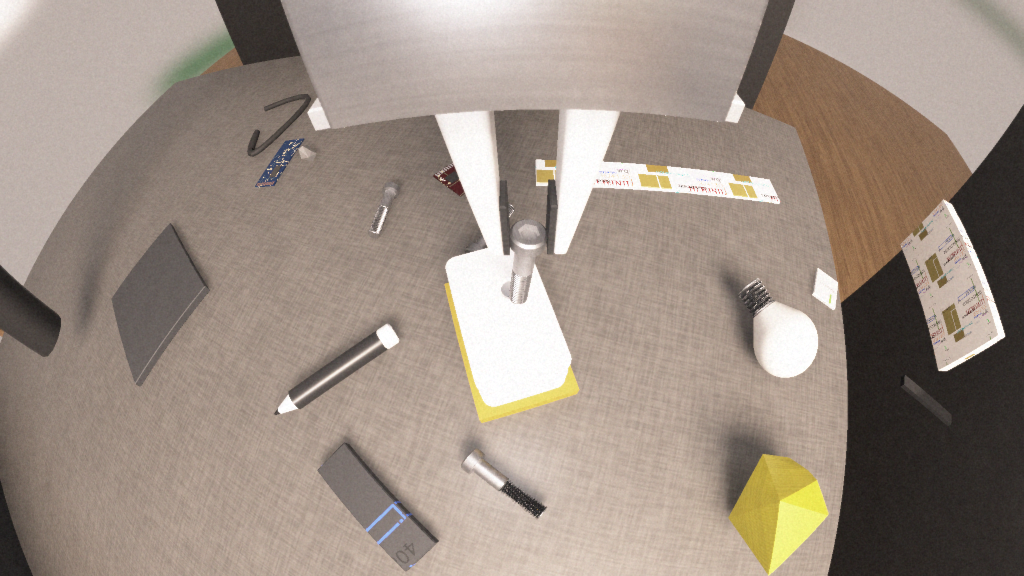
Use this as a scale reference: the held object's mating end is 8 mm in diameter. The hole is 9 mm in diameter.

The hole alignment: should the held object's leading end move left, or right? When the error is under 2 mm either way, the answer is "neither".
left
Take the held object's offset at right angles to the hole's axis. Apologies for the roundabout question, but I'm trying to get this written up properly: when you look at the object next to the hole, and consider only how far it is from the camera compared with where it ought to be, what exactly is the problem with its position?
It's too close to the camera
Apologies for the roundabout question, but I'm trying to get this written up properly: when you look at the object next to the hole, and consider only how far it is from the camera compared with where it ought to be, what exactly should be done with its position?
Move it farther from the camera
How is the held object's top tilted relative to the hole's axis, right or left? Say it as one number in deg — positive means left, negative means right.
-6
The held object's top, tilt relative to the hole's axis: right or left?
right
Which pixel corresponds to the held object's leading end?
(518, 297)
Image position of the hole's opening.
(510, 287)
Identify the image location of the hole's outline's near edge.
(511, 296)
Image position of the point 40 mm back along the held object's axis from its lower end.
(528, 238)
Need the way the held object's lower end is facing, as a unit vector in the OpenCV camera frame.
[-0.09, 0.48, 0.87]
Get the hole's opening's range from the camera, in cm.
17.0 cm
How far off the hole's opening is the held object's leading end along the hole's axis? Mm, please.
10 mm
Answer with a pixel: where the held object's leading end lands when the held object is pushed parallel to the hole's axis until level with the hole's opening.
(518, 307)
